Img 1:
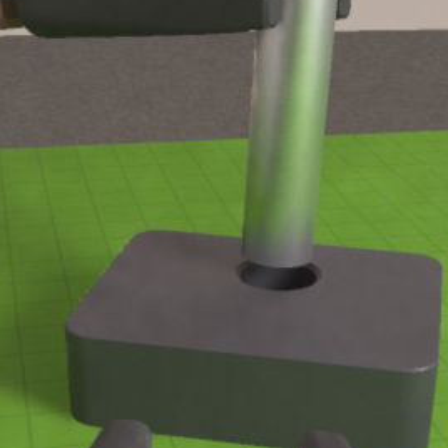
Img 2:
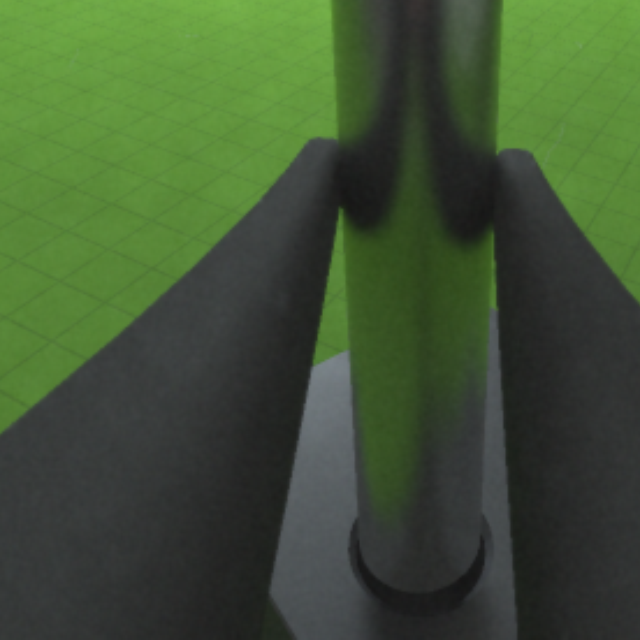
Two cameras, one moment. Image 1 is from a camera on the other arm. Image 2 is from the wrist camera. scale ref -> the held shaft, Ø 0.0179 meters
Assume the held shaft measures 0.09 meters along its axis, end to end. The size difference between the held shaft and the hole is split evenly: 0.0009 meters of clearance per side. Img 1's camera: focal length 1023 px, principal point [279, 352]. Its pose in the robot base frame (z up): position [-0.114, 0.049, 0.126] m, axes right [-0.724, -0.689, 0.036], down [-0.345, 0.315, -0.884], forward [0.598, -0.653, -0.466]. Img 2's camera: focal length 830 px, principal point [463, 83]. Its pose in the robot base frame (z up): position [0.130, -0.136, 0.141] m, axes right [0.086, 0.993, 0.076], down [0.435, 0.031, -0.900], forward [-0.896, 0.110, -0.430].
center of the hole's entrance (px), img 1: [278, 272]
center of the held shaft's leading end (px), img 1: [276, 254]
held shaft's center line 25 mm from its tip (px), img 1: [284, 157]
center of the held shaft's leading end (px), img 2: [420, 533]
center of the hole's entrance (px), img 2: [421, 543]
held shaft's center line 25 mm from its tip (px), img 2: [419, 408]
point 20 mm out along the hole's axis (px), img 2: [429, 449]
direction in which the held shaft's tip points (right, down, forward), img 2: [-0.02, 0.90, 0.43]
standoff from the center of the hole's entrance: 4.4 mm
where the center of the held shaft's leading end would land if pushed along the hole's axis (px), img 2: [418, 552]
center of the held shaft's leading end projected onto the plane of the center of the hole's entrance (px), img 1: [275, 270]
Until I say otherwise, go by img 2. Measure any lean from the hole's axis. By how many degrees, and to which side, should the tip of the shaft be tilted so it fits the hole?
3.2° to the left
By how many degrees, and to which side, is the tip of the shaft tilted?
3.2° to the right
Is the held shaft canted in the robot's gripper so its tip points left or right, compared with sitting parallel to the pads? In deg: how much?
3.2 degrees right
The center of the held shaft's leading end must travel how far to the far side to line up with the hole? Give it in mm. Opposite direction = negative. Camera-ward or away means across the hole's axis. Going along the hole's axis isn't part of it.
1.5
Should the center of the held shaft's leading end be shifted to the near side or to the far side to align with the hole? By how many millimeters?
1.5 mm to the far side
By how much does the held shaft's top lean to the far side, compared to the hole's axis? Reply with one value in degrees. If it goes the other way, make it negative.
0.0
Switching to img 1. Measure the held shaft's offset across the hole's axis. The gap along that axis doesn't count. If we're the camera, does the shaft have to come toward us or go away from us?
toward us
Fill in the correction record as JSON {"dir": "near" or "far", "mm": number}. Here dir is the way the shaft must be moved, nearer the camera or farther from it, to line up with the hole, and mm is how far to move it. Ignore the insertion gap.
{"dir": "near", "mm": 1.4}
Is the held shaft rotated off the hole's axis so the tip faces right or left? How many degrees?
2.4 degrees left
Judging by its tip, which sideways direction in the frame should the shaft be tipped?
Right
